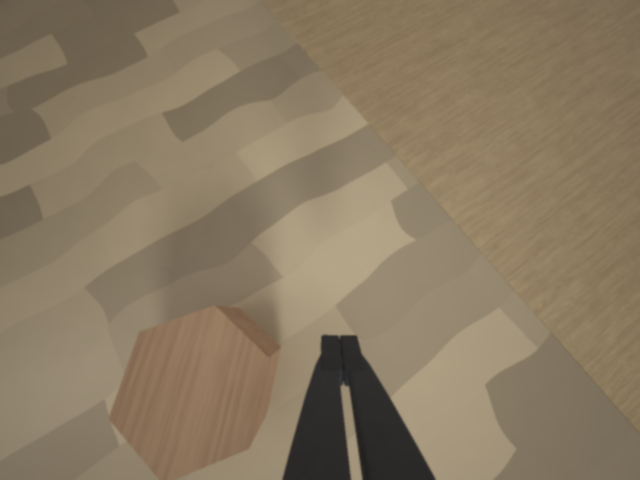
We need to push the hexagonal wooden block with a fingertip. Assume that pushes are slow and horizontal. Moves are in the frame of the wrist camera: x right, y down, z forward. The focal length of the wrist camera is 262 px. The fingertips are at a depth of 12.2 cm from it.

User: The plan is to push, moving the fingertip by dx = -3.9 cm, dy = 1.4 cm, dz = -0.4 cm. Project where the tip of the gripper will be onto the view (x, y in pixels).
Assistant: (251, 377)

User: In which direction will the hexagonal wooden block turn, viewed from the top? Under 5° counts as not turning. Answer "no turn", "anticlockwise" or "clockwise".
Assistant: no turn

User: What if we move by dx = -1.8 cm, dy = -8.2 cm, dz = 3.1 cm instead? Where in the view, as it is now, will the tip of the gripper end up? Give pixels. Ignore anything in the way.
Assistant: (303, 181)

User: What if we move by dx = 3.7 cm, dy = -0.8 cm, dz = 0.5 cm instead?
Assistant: (415, 320)

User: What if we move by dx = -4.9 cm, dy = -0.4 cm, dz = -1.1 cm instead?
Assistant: (224, 341)

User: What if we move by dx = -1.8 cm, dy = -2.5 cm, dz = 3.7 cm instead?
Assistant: (305, 277)

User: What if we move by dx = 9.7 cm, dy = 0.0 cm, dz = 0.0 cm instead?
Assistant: (546, 341)
